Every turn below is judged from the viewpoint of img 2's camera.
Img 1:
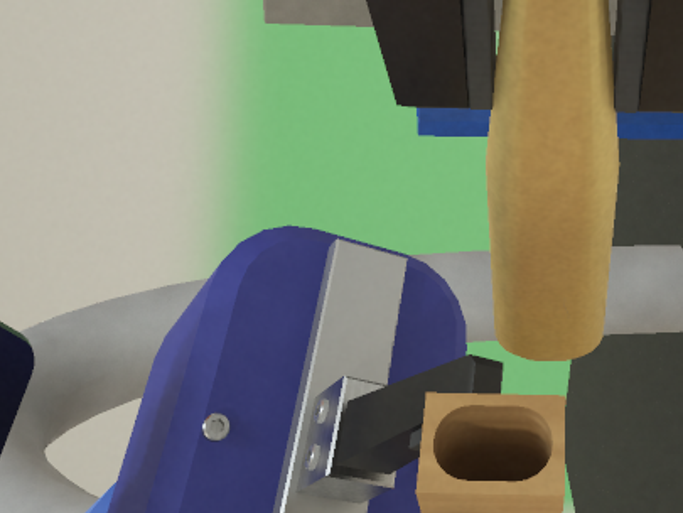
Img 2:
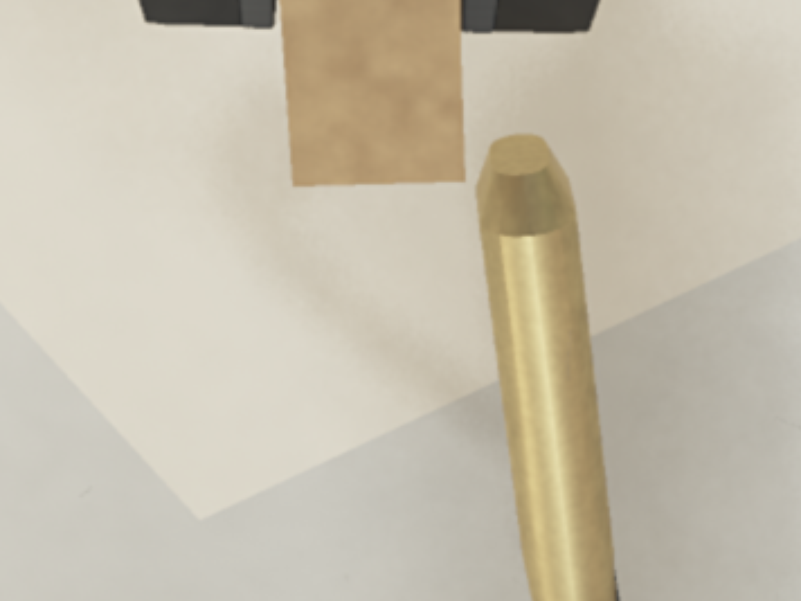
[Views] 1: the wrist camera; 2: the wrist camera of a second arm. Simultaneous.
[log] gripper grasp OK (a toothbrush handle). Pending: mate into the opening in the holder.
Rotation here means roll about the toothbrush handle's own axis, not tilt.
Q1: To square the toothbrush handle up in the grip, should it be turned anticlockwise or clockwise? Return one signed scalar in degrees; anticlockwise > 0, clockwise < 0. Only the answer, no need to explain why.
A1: 0
